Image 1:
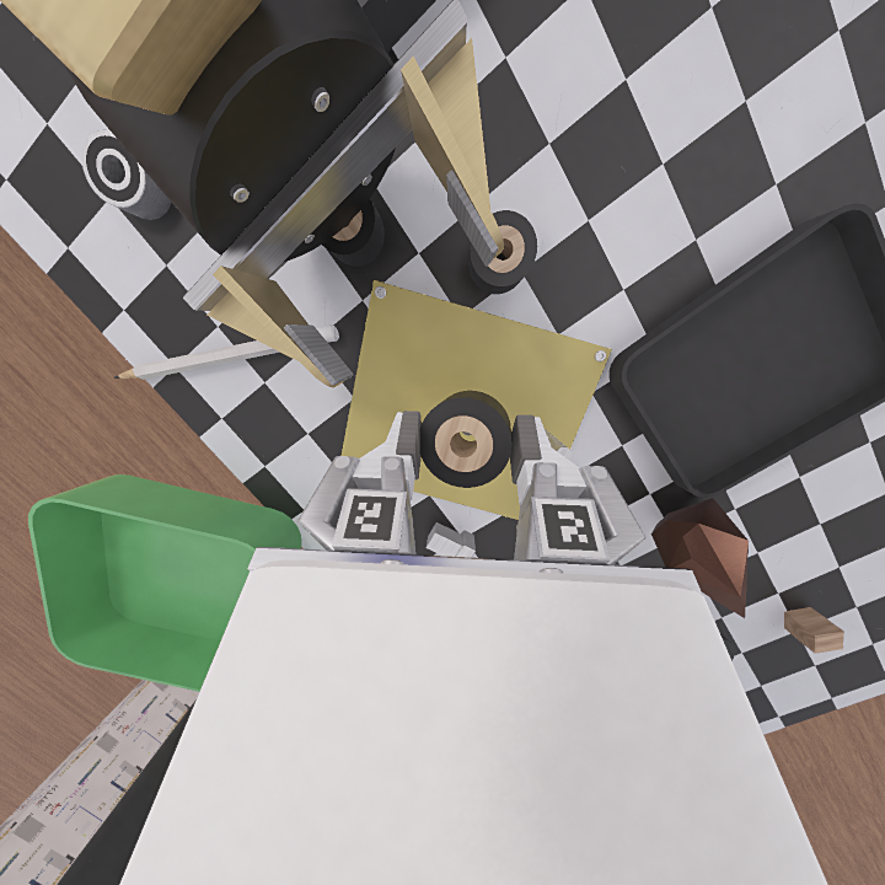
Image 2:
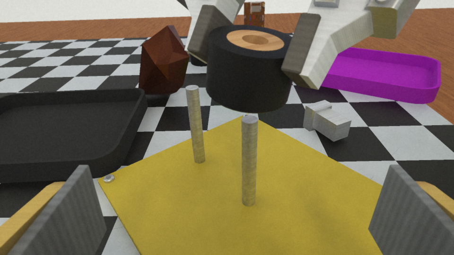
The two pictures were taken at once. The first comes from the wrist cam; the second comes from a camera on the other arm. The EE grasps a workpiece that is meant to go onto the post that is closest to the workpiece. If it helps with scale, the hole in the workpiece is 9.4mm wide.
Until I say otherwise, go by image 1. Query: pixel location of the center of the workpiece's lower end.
(470, 430)

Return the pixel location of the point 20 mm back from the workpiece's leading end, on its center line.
(463, 444)

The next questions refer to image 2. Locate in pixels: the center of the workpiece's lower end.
(246, 91)

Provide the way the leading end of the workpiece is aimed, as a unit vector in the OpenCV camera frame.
[-0.10, 0.80, 0.60]

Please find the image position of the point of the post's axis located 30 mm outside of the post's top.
(250, 49)

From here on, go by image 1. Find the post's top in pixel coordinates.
(468, 428)

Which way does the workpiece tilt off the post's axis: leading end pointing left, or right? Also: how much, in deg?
right, 9.2°

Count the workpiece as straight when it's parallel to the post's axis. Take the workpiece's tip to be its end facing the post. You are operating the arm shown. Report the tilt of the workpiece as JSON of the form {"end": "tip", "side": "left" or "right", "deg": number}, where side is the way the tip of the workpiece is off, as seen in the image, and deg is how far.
{"end": "tip", "side": "right", "deg": 9.2}

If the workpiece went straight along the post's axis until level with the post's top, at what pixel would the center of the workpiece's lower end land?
(469, 422)

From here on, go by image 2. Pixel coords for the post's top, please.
(249, 119)

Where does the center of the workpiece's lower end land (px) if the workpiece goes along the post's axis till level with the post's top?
(246, 121)

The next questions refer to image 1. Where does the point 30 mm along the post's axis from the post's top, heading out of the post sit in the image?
(472, 447)

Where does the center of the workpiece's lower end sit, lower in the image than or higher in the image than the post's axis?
higher

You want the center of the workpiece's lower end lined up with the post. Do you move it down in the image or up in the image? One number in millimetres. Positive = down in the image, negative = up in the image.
2.5

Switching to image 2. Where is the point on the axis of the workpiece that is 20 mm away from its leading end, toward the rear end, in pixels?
(254, 41)

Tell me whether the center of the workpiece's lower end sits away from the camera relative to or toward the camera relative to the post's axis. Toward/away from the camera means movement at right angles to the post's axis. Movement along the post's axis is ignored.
toward

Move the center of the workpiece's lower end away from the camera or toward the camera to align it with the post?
away
